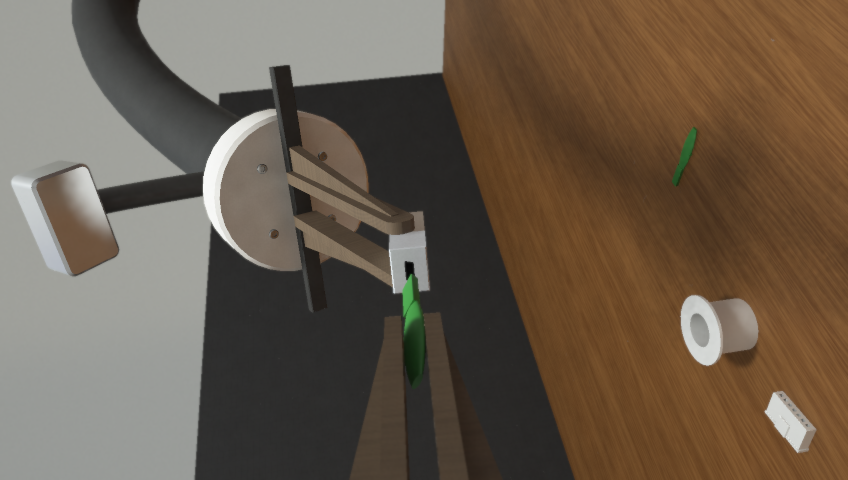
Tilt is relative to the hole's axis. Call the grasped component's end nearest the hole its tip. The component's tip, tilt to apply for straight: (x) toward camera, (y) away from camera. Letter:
y
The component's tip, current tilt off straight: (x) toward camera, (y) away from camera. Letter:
x
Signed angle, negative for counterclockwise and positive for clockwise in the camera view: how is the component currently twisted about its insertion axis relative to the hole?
31°
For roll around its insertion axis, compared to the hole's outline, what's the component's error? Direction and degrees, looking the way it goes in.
Clockwise 31°
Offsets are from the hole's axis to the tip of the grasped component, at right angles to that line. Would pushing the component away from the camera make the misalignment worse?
Yes
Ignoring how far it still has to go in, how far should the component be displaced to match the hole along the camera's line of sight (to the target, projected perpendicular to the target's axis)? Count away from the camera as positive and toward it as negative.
-1.4 mm
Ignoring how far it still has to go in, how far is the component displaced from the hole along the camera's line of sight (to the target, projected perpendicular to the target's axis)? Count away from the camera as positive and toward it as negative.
+1.4 mm
